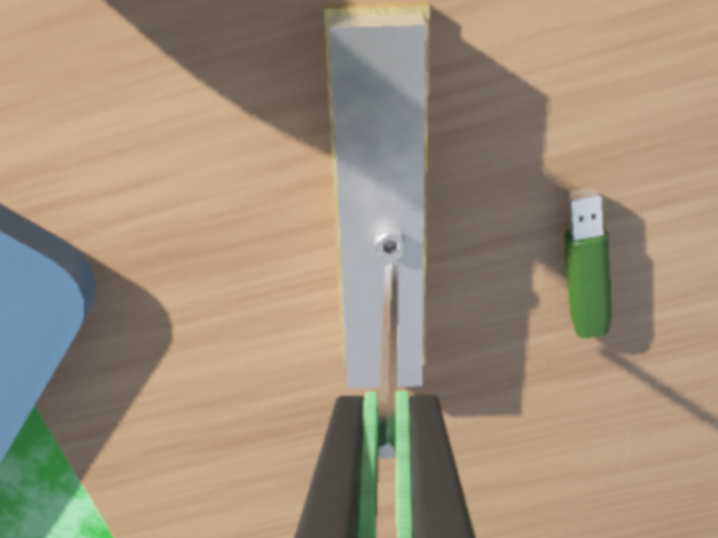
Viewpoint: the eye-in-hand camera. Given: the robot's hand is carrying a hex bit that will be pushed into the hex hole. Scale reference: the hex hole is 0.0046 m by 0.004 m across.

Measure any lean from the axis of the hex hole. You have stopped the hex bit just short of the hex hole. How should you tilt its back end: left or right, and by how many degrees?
Right, 2°
